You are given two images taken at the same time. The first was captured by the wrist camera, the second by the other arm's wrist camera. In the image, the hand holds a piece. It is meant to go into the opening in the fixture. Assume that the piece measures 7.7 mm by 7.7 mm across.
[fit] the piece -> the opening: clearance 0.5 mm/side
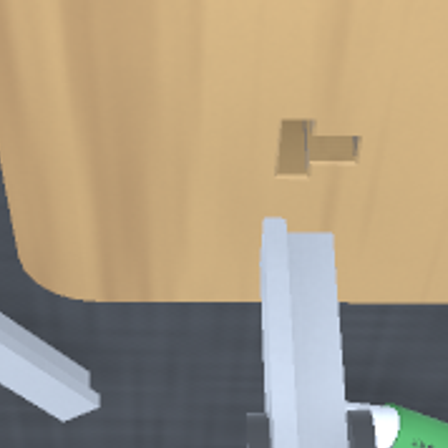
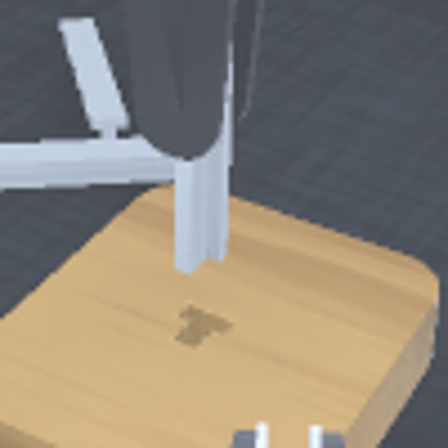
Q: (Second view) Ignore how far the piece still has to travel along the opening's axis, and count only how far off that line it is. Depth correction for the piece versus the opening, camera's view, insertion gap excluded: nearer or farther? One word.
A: nearer
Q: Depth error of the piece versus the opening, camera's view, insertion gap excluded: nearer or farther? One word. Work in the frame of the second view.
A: farther
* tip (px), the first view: [296, 241]
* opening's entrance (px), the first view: [318, 150]
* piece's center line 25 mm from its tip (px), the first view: [308, 438]
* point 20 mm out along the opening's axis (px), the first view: [328, 294]
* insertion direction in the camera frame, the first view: [-0.03, -0.88, 0.47]
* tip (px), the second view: [194, 259]
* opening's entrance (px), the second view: [197, 326]
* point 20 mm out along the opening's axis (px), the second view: [199, 227]
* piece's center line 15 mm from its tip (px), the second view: [195, 182]
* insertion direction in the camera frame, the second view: [-0.04, 0.88, 0.48]
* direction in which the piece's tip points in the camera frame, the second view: [-0.04, 0.88, 0.48]
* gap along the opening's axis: 11.0 mm
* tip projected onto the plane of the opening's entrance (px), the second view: [193, 312]
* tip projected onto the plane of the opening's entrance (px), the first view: [292, 165]
